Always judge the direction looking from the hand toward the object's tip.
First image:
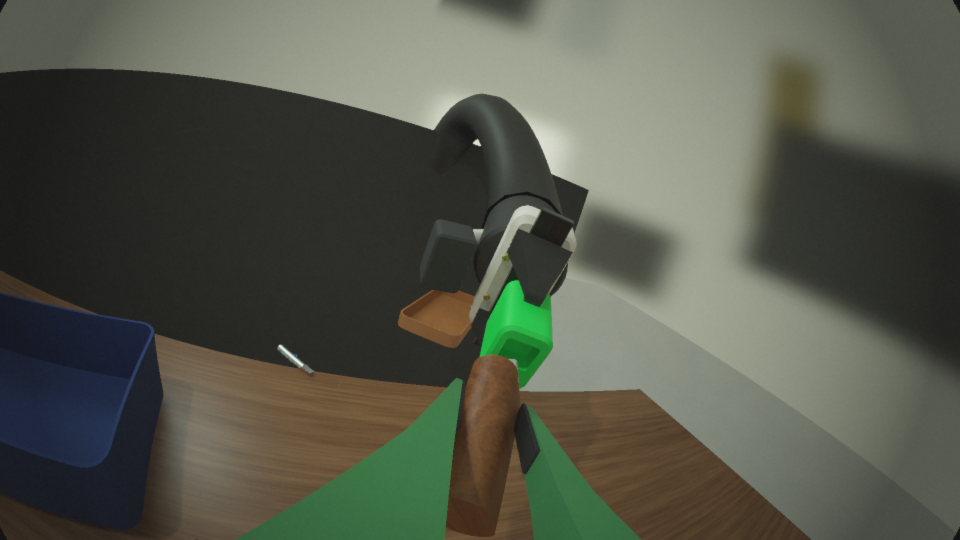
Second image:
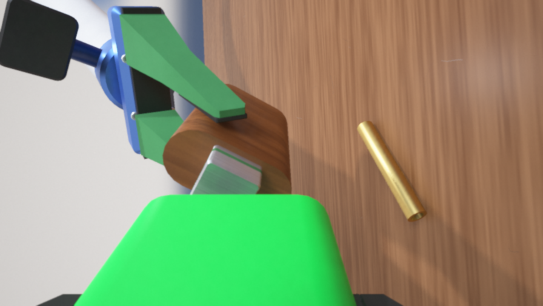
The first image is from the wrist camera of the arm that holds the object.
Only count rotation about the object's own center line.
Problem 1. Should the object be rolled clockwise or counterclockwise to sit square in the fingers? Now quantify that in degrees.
Clockwise, 28 degrees
